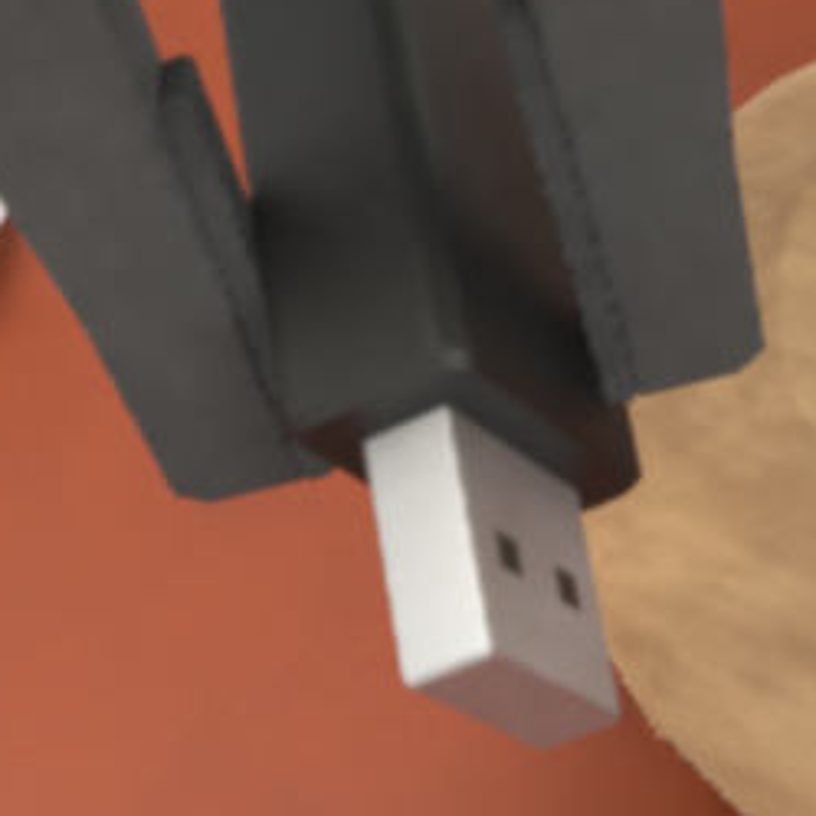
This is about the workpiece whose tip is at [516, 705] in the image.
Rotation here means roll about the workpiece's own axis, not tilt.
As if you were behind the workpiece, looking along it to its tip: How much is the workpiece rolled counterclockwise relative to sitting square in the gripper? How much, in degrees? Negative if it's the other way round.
-19
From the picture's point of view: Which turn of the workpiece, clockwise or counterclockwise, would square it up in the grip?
Clockwise
